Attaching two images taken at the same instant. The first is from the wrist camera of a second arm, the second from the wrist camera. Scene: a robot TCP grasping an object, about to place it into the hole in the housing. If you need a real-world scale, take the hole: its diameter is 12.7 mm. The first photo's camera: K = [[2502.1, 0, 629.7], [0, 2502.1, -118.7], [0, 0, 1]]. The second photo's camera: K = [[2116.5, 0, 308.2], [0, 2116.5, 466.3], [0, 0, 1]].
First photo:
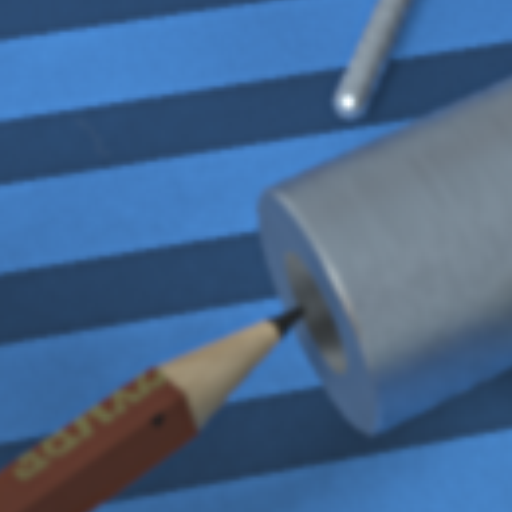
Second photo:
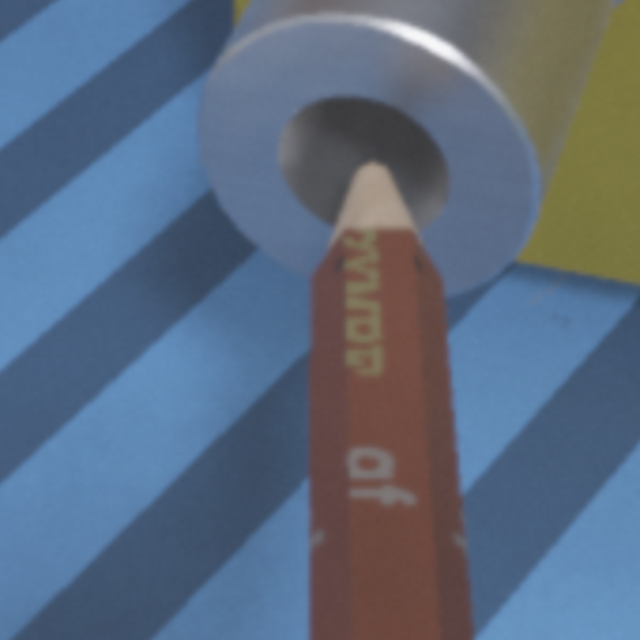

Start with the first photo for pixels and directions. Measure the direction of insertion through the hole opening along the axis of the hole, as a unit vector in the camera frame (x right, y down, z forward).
[0.85, -0.36, 0.39]
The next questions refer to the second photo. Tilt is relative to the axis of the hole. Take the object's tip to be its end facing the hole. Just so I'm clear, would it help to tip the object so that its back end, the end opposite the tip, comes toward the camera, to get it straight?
No
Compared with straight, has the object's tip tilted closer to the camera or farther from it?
Farther from the camera.
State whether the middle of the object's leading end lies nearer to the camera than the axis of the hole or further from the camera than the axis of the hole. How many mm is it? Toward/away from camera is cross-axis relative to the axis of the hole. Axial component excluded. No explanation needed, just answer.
nearer, 3.3 mm
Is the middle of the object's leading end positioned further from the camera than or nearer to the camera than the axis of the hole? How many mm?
nearer, 3.3 mm
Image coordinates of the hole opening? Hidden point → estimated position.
[363, 169]
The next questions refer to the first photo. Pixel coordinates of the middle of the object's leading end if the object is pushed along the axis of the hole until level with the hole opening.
[318, 301]
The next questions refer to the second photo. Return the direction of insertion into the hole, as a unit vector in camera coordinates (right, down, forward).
[0.30, -0.70, 0.65]
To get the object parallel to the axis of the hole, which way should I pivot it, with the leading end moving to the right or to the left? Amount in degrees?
right, 13 degrees
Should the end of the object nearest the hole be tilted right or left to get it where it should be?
right
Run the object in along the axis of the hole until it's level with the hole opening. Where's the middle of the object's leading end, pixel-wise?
[378, 136]
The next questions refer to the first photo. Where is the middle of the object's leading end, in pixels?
[302, 309]
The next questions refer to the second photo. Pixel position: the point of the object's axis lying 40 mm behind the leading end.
[386, 507]
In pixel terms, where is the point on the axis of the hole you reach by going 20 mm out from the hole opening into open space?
[277, 357]
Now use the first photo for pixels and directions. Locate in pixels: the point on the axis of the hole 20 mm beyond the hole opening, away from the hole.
[119, 405]
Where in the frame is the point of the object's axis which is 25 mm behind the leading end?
[93, 457]
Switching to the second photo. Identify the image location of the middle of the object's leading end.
[371, 151]
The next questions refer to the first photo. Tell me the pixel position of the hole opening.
[315, 312]
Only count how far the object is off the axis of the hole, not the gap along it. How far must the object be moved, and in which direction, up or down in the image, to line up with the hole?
0.8 mm down
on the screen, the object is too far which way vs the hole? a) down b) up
b
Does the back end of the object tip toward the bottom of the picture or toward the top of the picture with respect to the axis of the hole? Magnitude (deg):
down, 9 degrees
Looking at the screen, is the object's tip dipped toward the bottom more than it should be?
No
